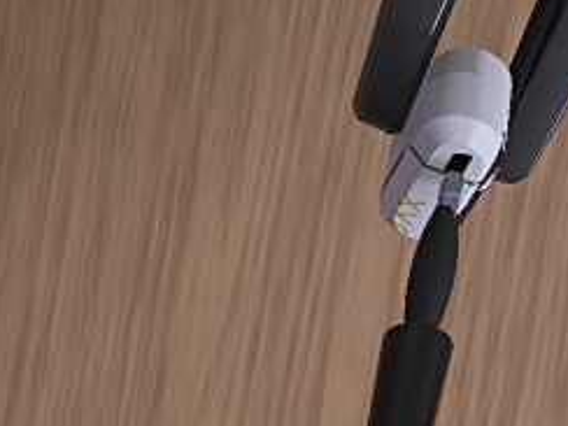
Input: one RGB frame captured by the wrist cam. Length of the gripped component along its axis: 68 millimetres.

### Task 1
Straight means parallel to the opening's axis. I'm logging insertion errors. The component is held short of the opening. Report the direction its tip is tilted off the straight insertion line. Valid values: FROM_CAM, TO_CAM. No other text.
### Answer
TO_CAM
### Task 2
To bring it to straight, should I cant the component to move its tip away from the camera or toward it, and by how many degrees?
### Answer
Tip away from the camera, 9°
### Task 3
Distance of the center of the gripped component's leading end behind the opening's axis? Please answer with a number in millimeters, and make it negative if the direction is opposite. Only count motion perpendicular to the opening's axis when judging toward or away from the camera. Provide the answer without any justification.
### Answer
1.2
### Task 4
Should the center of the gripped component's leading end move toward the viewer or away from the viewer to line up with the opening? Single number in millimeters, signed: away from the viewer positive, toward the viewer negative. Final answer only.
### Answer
-1.2
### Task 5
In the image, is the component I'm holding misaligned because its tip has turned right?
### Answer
Yes
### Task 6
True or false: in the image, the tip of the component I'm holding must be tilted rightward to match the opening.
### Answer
False
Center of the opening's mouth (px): (457,165)
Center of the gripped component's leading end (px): (452,179)
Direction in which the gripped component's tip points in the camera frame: [0.19, -0.83, 0.53]
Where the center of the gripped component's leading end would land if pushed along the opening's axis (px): (453,171)
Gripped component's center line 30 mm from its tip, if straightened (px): (424,365)
